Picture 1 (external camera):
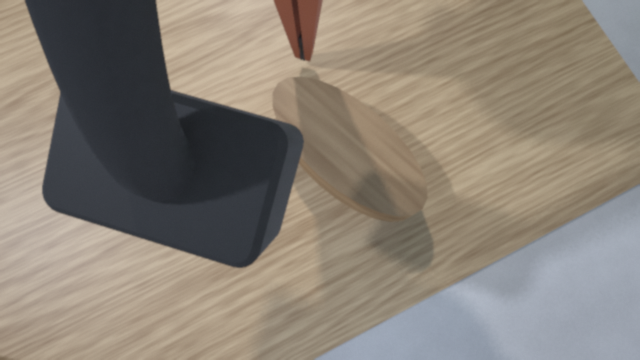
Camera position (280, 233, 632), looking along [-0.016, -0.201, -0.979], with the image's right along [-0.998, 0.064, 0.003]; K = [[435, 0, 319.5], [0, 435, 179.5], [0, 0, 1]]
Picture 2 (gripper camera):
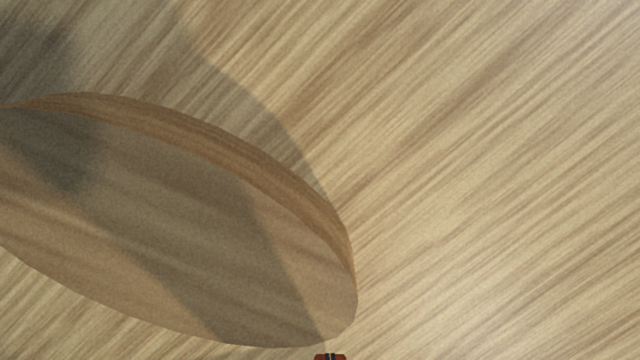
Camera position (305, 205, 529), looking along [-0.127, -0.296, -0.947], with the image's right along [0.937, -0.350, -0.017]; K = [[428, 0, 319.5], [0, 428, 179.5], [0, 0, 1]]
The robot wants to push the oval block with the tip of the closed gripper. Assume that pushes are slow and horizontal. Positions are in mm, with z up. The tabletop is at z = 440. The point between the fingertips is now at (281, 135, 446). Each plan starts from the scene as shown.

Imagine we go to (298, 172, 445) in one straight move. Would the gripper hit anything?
Yes

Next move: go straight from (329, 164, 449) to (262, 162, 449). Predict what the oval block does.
It slides, and turns clockwise by about 35° (seen from above).

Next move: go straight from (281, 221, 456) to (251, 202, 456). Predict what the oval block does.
It slides, and turns counterclockwise by about 20° (seen from above).

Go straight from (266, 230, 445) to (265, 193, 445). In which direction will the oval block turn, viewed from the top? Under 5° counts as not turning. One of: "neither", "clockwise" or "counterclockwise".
counterclockwise

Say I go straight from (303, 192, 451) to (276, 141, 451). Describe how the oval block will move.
It slides, and turns clockwise by about 30° (seen from above).

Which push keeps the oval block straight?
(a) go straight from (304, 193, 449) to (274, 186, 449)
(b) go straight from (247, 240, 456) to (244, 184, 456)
(a)
